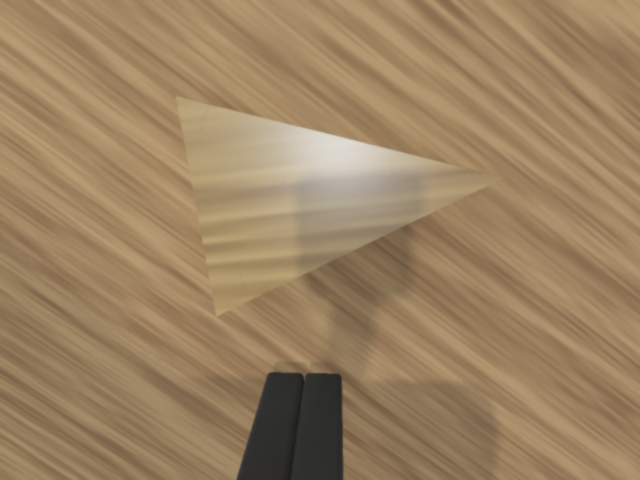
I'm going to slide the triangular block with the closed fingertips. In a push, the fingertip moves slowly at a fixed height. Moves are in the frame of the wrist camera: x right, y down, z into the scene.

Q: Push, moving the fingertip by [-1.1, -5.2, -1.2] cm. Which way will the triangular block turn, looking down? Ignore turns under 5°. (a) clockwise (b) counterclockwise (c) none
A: a
